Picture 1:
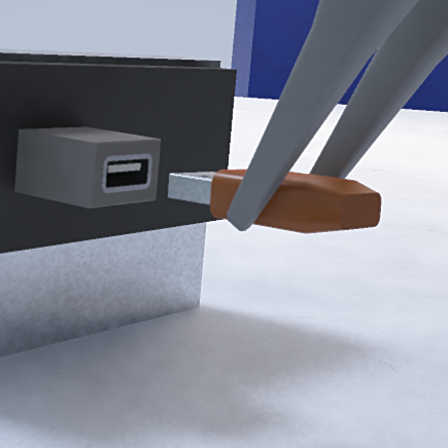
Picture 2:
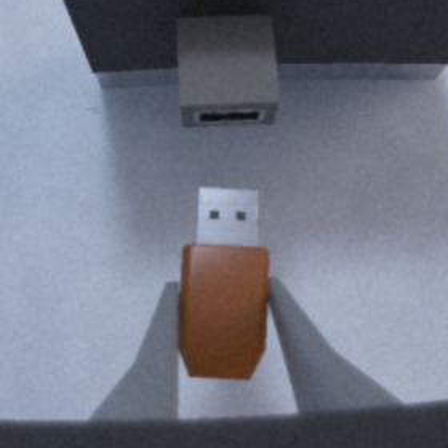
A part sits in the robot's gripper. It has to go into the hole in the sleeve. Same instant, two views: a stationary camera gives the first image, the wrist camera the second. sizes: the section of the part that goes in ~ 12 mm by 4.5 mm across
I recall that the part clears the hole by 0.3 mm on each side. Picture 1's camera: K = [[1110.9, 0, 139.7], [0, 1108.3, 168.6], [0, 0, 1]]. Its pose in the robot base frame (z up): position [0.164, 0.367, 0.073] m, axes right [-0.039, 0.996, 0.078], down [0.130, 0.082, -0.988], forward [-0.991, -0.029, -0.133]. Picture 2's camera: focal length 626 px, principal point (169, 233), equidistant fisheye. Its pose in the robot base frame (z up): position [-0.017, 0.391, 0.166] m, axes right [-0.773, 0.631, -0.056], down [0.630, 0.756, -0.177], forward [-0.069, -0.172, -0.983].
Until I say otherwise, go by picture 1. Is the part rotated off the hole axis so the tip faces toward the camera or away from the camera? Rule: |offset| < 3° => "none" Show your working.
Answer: If it were straight, the part would be seen about 54° from end-on
It's seen about 49° from end-on
Its rear end leans 54 - 49 = 5° toward the camera, so its tip points away from the camera
=> Away

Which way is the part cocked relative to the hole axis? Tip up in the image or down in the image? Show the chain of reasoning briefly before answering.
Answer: Tip at (189, 184)
30 mm back along its center line: (323, 205)
If it were straight, that would be at (331, 211)
The difference has a component of 4.7 px up in the image
At about 5.96 px/mm, that's 4.7 / 5.96 = 0.8 mm
Its rear end leans asin(0.8 / 30) = 2° that way, so its tip points down in the image
=> Down

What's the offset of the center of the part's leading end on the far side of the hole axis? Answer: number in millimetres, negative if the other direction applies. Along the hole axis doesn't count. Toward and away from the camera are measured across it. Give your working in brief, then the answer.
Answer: Picture 1: tip at (189, 184), hole at (127, 172)
Picture 2: tip at (228, 190), hole at (229, 116)
Let g be the gap along the axis, d the offset away from picture 1's camera, and s the offset downward in picture 1
s ≈ -0.1 mm
In picture 1 it looks 11.7 mm out along the axis: 0.78 g + 0.63 d = 11.7
In picture 2 it looks -1.2 mm across the axis (right is positive): 0.97 d - 0.23 s = -1.2
Solving: g = 16.0 mm, d = -1.3 mm
=> -1.3
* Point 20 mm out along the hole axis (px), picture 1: (210, 188)
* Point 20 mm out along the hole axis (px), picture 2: (234, 209)
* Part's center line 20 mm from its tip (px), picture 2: (223, 289)
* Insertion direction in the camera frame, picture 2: [-0.03, -0.98, 0.18]
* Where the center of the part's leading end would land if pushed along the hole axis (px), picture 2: (223, 116)
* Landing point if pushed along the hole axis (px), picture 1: (123, 171)

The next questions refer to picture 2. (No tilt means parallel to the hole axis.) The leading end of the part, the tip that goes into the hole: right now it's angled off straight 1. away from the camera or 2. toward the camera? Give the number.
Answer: 1

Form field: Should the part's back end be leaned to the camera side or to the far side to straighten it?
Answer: The back end should be leaned 3° to the far side.
